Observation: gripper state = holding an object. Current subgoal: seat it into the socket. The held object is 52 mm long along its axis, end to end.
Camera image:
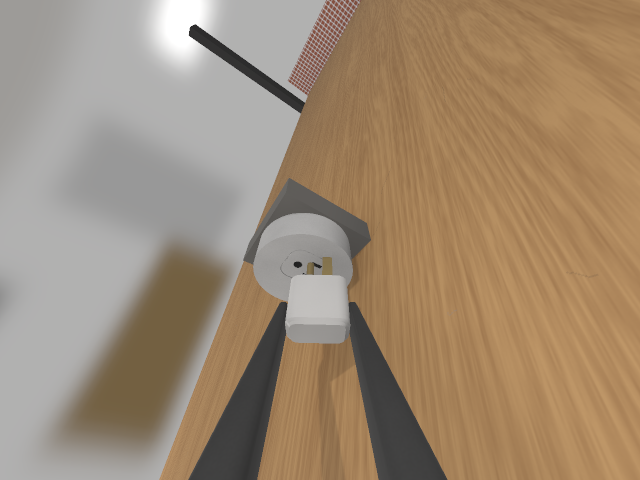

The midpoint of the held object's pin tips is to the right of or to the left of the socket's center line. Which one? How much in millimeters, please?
Right, 9.7 mm

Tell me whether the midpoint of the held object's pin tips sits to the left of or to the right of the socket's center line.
Right

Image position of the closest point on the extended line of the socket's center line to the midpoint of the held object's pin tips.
(305, 268)

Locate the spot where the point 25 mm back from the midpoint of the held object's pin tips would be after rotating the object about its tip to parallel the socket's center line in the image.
(319, 293)

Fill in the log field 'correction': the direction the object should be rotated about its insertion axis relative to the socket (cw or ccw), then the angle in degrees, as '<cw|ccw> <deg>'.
cw 33

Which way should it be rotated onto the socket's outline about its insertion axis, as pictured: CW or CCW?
CW

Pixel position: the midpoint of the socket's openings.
(305, 267)

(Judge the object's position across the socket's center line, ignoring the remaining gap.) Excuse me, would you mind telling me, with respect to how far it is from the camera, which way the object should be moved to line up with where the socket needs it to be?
Farther from the camera

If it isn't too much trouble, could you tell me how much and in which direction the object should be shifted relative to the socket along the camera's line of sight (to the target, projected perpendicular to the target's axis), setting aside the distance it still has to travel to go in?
4.1 mm away from the camera

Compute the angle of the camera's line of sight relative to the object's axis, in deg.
44 deg

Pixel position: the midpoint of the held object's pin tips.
(319, 264)

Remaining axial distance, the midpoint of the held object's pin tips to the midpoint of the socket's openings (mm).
0.3 mm

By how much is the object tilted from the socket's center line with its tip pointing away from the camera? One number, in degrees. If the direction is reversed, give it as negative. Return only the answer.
0

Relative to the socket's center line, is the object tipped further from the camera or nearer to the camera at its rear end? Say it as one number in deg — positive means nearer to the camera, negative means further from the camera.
0

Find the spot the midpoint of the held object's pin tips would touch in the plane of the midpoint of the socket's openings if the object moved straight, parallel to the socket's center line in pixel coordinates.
(319, 264)

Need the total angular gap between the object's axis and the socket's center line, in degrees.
1 deg
